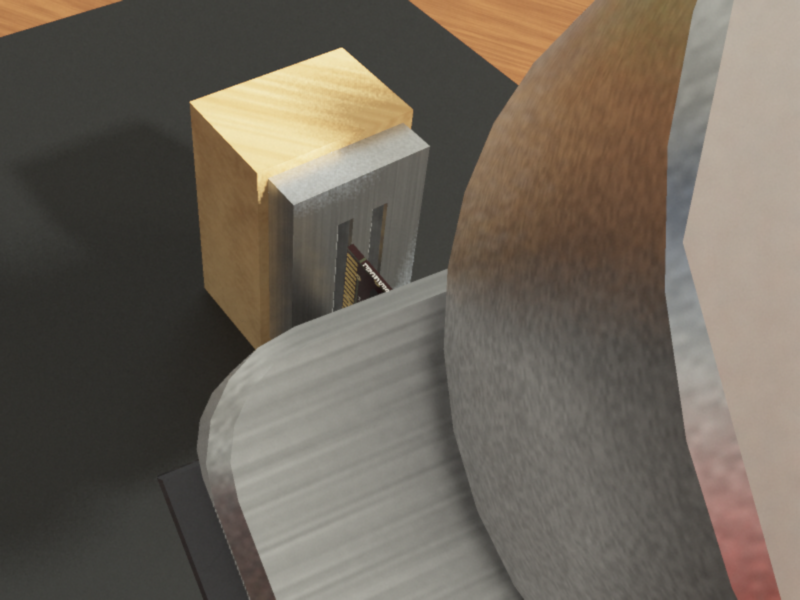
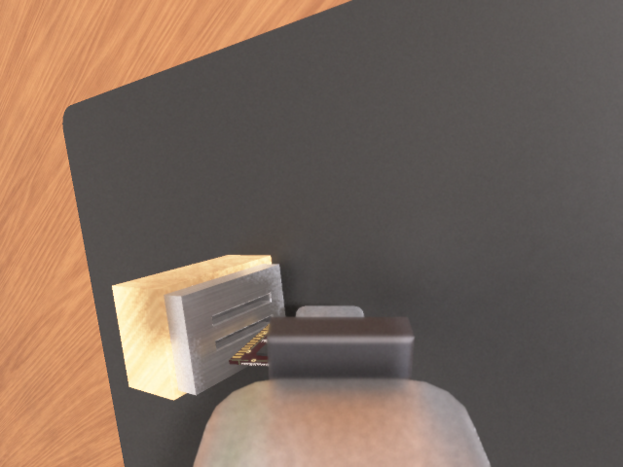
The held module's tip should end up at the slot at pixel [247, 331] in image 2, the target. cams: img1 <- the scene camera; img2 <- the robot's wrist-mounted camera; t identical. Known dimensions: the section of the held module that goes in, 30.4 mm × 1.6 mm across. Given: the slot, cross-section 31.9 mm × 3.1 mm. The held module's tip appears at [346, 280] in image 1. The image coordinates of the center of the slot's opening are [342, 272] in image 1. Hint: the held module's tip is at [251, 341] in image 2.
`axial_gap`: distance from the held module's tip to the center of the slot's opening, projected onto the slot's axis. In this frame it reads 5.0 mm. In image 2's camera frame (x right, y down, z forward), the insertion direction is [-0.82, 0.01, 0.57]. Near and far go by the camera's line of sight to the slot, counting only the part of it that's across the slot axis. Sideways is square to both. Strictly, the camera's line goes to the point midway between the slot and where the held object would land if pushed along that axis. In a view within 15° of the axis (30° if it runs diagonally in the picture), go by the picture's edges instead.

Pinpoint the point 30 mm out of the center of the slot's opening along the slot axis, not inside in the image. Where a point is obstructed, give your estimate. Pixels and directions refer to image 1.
[421, 357]
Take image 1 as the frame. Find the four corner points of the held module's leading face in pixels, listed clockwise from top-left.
[346, 246], [352, 243], [346, 310], [341, 314]
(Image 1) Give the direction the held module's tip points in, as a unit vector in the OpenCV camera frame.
[-0.62, -0.71, 0.33]
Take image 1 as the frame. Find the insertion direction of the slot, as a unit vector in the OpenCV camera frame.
[-0.61, -0.63, 0.49]
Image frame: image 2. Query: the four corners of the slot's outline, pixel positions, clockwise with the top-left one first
[216, 341], [272, 315], [273, 322], [217, 349]
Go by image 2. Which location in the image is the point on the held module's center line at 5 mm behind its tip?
[261, 342]
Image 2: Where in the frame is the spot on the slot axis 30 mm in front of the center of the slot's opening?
[306, 340]
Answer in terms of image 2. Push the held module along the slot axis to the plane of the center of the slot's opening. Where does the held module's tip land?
[241, 340]
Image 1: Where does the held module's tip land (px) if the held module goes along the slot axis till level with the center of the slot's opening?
[333, 267]
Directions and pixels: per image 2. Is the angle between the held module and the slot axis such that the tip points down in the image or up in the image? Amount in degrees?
7 deg down
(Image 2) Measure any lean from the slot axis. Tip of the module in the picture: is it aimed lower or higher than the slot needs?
lower
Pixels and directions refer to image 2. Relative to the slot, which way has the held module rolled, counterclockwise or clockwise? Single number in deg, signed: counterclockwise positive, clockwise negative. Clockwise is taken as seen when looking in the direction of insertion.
8
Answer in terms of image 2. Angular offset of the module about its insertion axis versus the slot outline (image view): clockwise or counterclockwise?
counterclockwise
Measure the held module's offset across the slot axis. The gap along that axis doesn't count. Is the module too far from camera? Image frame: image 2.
No
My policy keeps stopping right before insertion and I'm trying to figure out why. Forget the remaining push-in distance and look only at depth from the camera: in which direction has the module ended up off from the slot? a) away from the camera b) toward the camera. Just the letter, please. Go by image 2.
b
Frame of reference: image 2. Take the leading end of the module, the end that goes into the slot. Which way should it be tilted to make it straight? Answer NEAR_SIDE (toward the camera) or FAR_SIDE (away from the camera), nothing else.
FAR_SIDE
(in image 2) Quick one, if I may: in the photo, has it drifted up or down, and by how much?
Down, 3.7 mm
